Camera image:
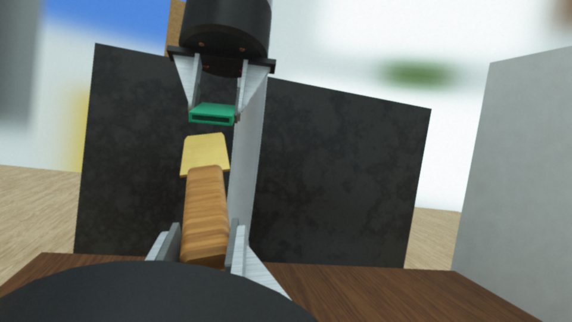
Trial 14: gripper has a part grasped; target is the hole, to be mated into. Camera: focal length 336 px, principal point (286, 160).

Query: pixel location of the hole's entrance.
(210, 119)
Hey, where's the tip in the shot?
(204, 134)
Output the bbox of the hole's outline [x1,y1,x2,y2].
[191, 114, 229, 123]
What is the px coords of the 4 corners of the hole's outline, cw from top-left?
(191, 114), (229, 118), (229, 123), (191, 119)
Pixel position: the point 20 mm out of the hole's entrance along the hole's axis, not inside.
(206, 123)
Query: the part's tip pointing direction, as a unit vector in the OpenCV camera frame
[-0.22, -0.39, 0.89]
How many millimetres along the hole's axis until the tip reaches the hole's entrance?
Hard to tell when looking along the axis: roughly 8 to 36 mm. A side view would help.
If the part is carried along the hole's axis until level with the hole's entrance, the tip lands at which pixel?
(210, 127)
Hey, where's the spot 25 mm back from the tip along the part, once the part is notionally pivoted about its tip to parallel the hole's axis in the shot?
(198, 143)
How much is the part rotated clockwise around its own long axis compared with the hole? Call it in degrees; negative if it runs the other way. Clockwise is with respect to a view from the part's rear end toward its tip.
-10
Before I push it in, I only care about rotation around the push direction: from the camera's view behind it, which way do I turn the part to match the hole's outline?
Clockwise
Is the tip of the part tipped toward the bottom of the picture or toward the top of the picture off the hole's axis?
up
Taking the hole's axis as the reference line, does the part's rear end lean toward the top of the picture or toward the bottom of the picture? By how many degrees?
7° down
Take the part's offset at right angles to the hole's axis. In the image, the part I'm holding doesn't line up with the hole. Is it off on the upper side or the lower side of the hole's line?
lower
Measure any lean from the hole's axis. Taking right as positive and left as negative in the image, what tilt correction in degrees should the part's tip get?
9°
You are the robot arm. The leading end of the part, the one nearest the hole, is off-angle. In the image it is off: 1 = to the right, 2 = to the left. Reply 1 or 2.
2
